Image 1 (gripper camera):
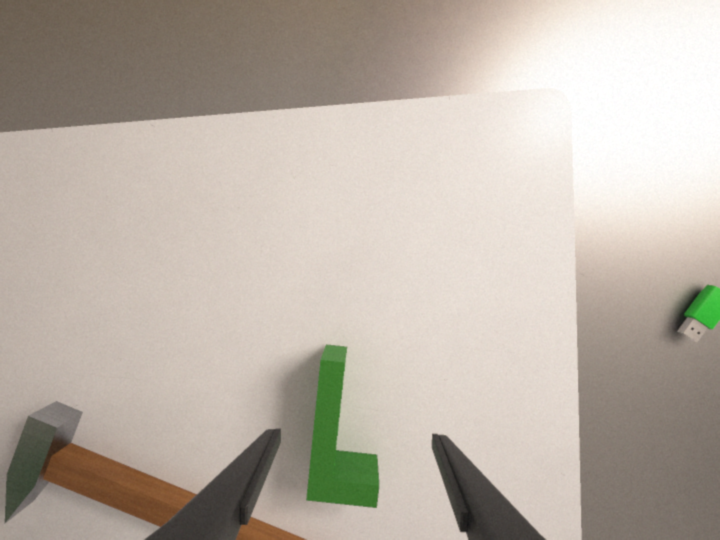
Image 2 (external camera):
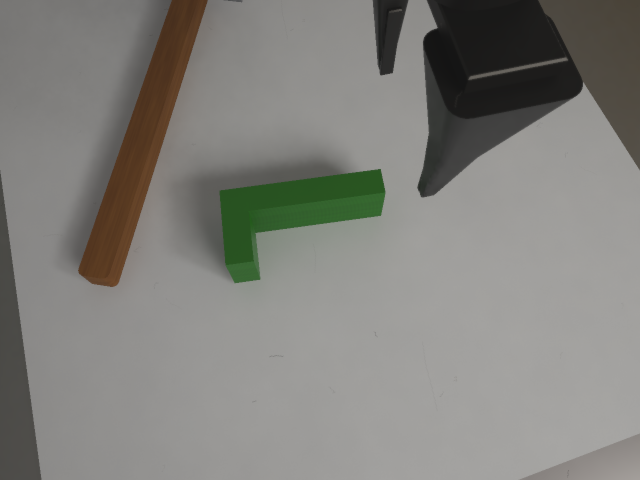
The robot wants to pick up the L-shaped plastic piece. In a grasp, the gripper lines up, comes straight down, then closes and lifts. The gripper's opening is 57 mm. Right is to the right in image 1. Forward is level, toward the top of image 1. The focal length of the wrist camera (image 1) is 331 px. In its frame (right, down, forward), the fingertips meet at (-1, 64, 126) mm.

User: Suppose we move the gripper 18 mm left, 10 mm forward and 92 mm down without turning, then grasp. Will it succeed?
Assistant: No
